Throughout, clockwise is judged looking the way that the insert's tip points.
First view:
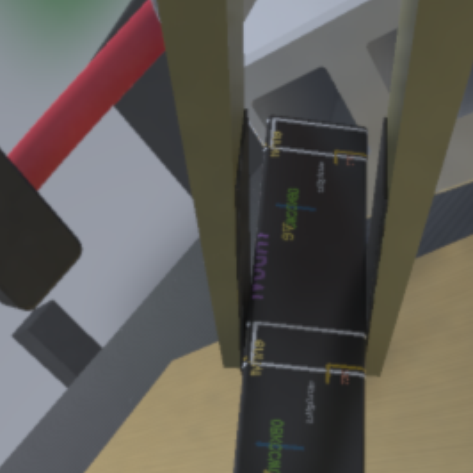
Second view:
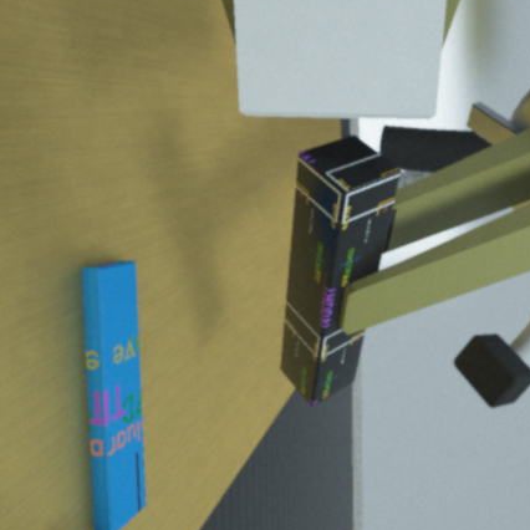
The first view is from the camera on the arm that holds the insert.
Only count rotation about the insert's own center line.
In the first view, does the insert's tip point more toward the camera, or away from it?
away
